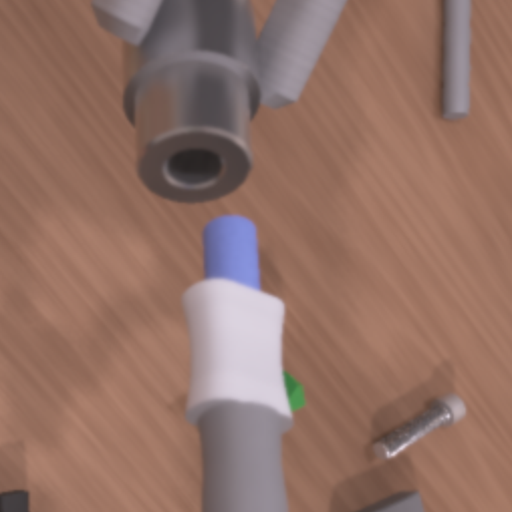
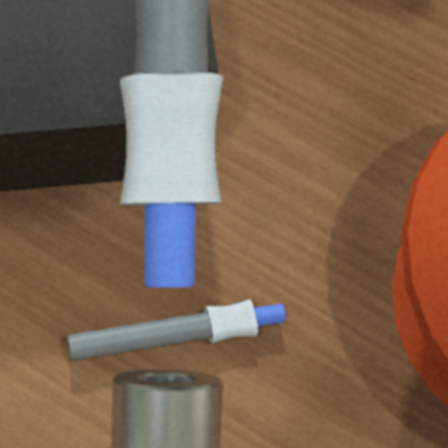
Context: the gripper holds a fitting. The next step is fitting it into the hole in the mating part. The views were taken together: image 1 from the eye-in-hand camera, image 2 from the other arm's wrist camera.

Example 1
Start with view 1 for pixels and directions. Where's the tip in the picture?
(229, 230)

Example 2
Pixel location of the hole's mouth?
(194, 168)

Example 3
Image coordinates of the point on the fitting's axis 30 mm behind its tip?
(242, 480)

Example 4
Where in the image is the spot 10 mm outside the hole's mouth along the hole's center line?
(197, 237)

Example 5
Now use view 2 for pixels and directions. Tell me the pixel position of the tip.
(169, 286)

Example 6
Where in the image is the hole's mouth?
(167, 377)

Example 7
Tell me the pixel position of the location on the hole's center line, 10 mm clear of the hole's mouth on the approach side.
(169, 297)

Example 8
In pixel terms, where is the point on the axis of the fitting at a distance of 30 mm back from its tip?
(171, 17)

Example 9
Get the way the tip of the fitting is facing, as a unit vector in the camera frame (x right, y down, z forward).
[0.01, 0.99, 0.16]

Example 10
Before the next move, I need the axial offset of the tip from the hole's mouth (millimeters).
12 mm

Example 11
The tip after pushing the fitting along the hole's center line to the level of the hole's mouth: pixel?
(166, 384)

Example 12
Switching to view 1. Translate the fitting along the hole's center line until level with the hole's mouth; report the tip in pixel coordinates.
(224, 147)

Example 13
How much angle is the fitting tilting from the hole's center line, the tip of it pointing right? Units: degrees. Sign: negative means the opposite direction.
0

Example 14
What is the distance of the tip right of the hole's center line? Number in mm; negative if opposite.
4

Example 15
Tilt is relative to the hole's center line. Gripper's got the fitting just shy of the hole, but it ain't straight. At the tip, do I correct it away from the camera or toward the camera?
Away

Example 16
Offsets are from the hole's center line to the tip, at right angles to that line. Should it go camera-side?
No.

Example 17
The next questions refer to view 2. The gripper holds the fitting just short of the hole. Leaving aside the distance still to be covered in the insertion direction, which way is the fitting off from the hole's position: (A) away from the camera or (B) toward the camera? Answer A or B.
B
